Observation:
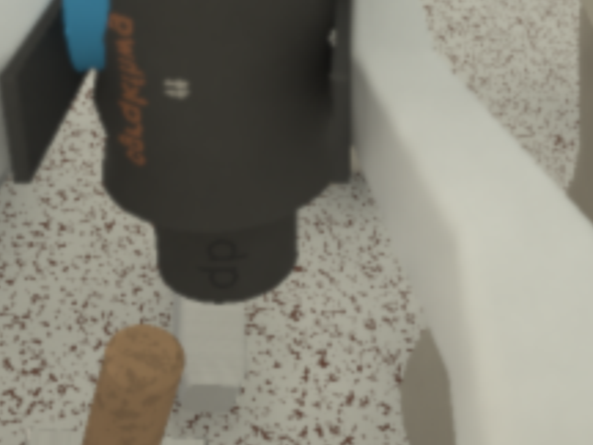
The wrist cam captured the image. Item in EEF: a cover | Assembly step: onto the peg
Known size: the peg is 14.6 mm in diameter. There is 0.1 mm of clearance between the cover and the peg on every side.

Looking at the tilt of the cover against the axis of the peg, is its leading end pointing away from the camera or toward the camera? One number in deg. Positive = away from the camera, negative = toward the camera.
-4

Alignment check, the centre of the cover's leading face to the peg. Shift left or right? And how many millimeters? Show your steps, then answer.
Leading end at [228, 256], peg at [146, 350]
Gap along the axis ≈ 26.5 mm
Pushed straight on, it lands at [195, 364]
Its miss has a component of 50.8 px right
Scale that way ≈ 5.59 px/mm
Offset = 50.8 / 5.59 = 9.1 mm
Answer: Left, 9.1 mm
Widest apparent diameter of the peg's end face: 62 px
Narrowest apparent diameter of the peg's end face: 50 px
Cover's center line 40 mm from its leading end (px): [215, 43]
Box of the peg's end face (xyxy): [115, 325, 177, 376]
